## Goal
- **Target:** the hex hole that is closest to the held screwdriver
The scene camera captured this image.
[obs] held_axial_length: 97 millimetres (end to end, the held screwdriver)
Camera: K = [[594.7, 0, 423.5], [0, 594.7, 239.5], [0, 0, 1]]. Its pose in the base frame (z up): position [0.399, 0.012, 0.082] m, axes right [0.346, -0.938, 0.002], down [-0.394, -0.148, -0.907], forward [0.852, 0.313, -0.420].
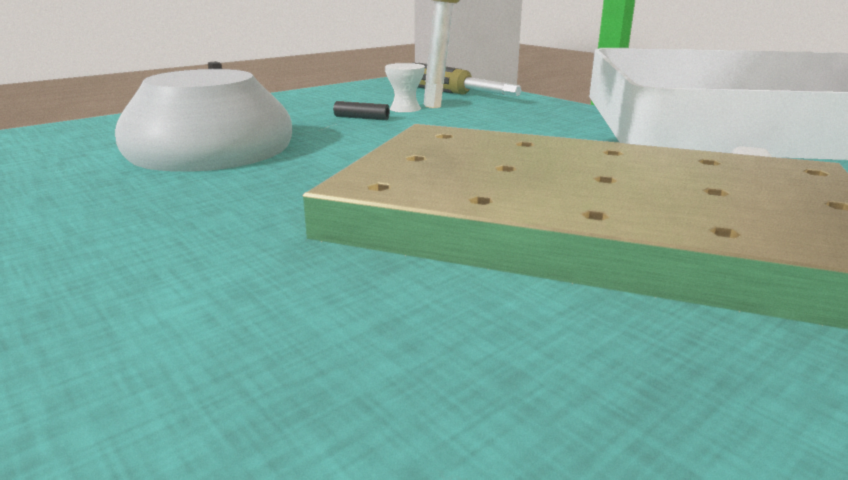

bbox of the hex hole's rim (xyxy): [435, 133, 453, 138]
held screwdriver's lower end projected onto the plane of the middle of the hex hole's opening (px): (431,132)
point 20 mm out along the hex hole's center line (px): (445,88)
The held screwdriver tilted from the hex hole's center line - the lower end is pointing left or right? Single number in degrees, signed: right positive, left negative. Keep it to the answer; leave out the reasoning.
-6
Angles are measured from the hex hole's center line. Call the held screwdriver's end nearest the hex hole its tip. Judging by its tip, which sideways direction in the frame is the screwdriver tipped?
Left
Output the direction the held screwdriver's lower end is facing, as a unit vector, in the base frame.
[-0.06, 0.09, -0.99]
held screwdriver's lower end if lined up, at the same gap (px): (445,109)
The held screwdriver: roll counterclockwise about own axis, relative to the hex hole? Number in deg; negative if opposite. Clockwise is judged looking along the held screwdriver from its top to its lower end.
0
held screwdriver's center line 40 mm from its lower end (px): (443,6)
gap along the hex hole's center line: 11.5 mm
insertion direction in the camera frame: [0.00, 0.91, 0.42]
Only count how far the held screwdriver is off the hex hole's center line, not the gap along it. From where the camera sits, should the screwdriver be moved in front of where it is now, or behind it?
in front
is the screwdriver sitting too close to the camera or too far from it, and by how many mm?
too far from the camera, 5.2 mm
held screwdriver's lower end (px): (431,106)
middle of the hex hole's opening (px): (444,136)
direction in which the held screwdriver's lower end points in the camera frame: [-0.11, 0.91, 0.40]
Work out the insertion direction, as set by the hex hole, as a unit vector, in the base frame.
[0.00, 0.00, -1.00]
